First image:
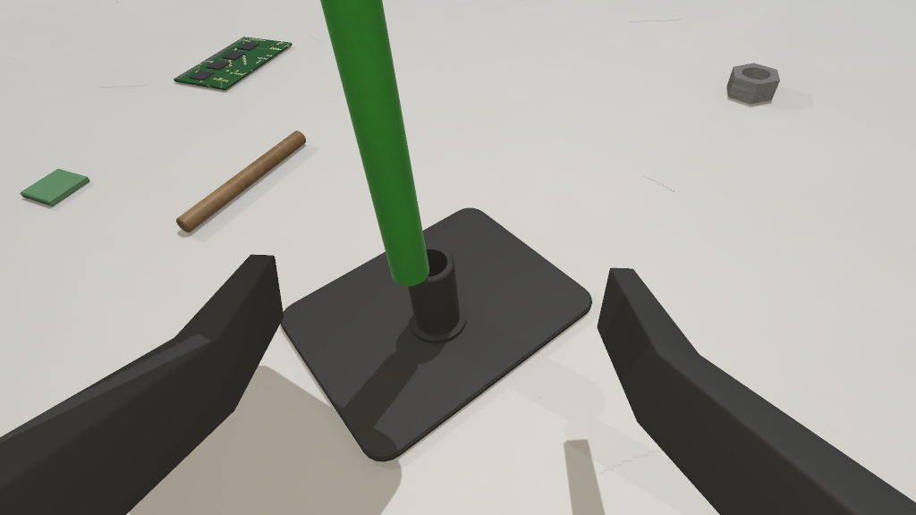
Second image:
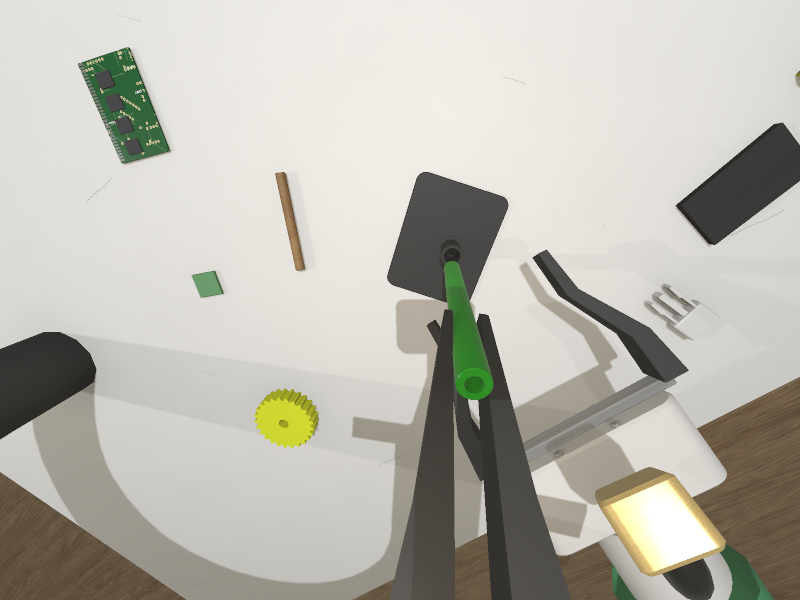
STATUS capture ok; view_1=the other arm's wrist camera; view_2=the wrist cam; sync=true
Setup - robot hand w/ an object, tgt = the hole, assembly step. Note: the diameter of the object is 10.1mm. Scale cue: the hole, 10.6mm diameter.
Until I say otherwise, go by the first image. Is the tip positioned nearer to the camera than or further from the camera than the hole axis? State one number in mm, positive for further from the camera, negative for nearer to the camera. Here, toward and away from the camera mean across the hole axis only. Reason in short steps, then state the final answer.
The first image: tip at (410, 272), hole at (428, 262)
The second image: tip at (451, 268), hole at (452, 256)
Let g be the gap along the axis, d the offset away from the first image's camera, and s the offset to the right in the first image
s ≈ -5.3 mm
In the first image it looks -1.7 mm out along the axis: 0.7 g + 0.72 d + 0.02 s = -1.7
In the second image it looks 7.6 mm out along the axis: 0.21 g - 0.87 d - 0.45 s = 7.6
Solving: g = 3.1 mm, d = -5.2 mm
=> -5.2
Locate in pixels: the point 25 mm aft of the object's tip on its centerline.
(394, 198)
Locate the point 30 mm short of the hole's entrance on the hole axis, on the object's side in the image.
(414, 175)
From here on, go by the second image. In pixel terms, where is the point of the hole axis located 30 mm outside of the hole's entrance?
(455, 266)
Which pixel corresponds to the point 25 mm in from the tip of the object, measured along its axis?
(453, 279)
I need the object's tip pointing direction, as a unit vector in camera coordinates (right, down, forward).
[0.10, -0.33, 0.94]
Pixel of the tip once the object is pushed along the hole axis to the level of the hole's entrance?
(451, 267)
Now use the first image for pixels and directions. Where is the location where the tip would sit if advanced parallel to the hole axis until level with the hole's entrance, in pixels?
(412, 279)
